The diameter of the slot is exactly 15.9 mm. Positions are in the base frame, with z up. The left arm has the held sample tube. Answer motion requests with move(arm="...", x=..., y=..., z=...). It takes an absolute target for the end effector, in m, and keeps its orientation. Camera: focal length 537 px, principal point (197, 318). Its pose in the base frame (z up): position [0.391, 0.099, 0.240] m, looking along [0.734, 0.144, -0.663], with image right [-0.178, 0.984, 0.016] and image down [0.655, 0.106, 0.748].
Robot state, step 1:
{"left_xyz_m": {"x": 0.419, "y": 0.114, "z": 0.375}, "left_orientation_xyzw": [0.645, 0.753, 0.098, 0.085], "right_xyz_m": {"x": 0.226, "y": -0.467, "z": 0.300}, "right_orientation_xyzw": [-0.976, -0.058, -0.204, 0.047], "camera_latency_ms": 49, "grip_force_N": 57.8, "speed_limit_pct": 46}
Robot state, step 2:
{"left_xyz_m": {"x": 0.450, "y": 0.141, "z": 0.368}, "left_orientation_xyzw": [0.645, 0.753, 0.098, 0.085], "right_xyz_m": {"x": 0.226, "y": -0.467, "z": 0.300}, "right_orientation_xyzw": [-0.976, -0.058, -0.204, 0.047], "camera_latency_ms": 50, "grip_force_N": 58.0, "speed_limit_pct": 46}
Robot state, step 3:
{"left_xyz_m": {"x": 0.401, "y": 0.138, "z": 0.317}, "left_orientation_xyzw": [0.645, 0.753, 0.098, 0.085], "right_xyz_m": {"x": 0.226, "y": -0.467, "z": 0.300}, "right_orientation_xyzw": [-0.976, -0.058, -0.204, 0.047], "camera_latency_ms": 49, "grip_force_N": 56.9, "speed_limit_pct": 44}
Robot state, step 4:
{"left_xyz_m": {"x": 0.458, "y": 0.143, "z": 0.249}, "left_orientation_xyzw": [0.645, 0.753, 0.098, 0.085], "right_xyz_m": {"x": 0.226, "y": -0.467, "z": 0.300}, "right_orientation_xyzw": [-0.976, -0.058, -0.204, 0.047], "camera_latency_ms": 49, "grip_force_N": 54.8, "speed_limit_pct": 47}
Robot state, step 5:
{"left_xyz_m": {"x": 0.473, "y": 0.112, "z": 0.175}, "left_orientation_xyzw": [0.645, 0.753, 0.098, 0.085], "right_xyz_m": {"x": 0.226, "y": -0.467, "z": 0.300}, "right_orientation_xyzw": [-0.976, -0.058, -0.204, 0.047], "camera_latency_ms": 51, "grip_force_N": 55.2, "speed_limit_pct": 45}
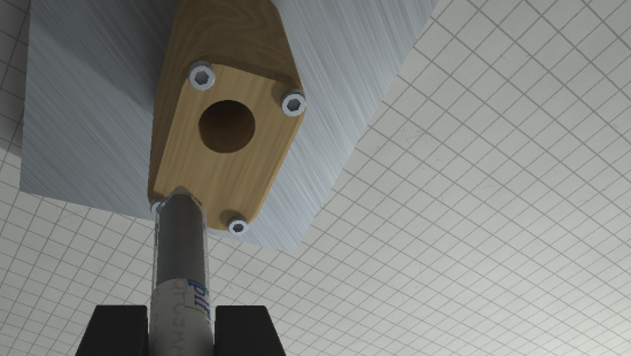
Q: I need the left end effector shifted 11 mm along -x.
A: move(arm="left", x=0.462, y=0.112, z=0.175)
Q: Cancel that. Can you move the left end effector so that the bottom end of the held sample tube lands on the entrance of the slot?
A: move(arm="left", x=0.462, y=0.123, z=0.158)
